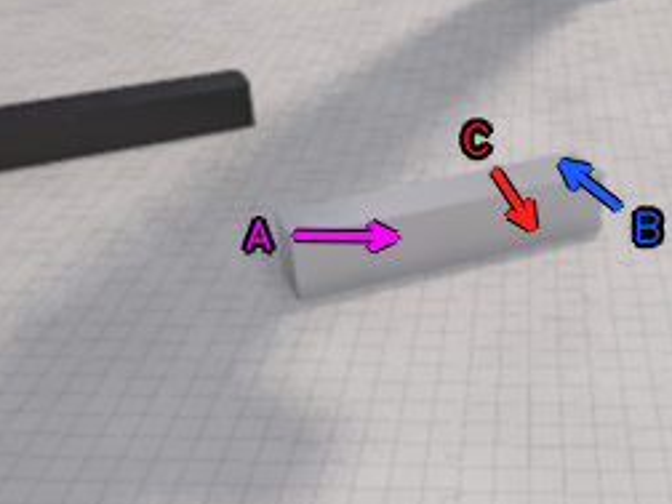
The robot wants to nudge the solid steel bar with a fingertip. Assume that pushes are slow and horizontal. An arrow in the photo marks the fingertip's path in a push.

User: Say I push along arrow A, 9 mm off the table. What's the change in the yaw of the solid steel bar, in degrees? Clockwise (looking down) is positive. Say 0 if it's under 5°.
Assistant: -12
